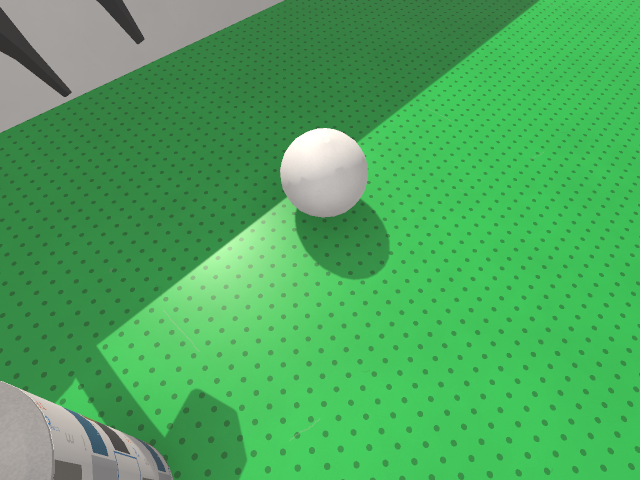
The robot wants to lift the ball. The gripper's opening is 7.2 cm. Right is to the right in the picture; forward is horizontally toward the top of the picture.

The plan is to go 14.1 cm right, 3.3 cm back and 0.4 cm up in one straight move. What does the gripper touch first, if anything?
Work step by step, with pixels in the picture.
Path of the gripper's tip: [107, 66] to [301, 93]
Height above the table: 7.3 cm to 7.7 cm
Nothing is in the way.
Answer: Nothing
